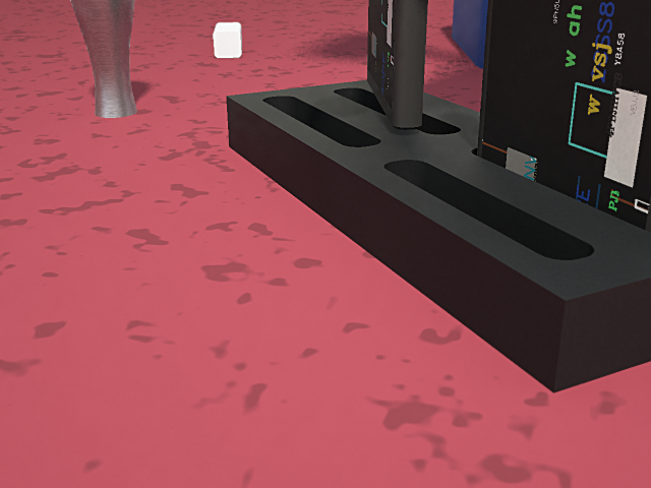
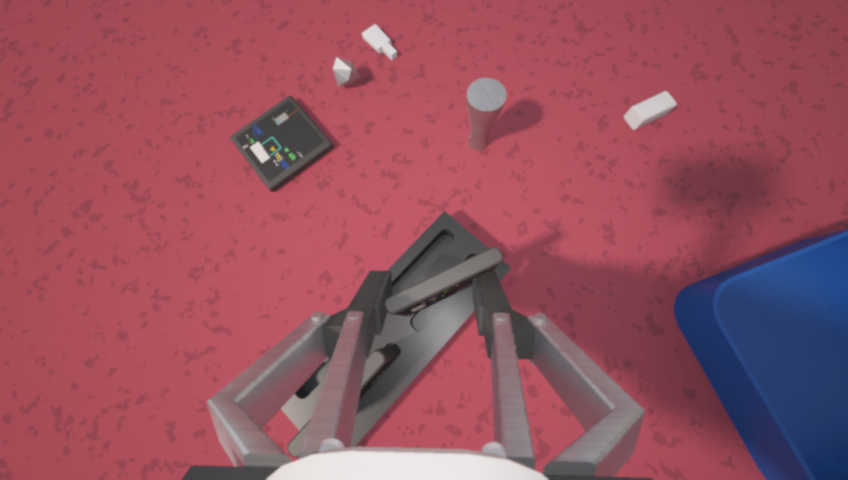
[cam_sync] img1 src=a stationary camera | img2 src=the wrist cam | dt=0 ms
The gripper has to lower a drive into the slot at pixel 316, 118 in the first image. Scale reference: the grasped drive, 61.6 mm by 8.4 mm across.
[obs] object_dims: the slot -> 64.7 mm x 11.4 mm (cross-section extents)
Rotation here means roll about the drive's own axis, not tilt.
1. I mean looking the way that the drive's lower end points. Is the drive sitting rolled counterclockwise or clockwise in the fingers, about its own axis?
counterclockwise

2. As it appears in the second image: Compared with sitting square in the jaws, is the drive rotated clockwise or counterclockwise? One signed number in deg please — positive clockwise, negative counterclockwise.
-26

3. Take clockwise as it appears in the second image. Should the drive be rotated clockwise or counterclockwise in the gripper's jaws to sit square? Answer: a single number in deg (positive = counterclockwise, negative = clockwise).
-26
